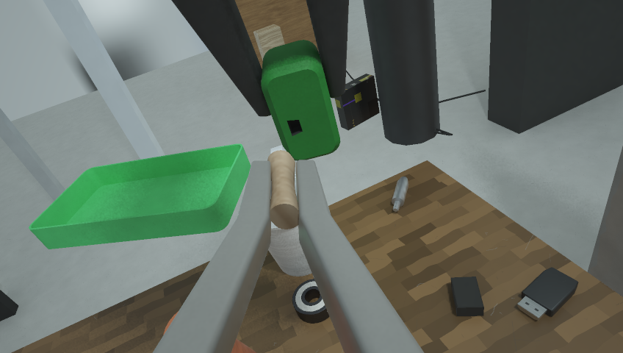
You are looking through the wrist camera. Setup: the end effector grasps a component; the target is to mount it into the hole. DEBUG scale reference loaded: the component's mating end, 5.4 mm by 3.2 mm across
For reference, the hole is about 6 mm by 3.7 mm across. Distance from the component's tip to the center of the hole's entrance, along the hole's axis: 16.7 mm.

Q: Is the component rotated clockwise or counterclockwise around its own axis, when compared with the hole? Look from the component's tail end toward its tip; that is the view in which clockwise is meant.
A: counterclockwise
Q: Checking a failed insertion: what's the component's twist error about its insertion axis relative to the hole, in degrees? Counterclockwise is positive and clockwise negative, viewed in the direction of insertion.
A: 15°
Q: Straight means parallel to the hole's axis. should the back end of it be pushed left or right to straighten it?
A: left
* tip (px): (280, 152)
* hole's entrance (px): (295, 127)
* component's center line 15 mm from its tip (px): (283, 186)
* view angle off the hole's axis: 30°
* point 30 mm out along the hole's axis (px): (300, 187)
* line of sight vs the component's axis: 34°
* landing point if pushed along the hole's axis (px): (280, 122)
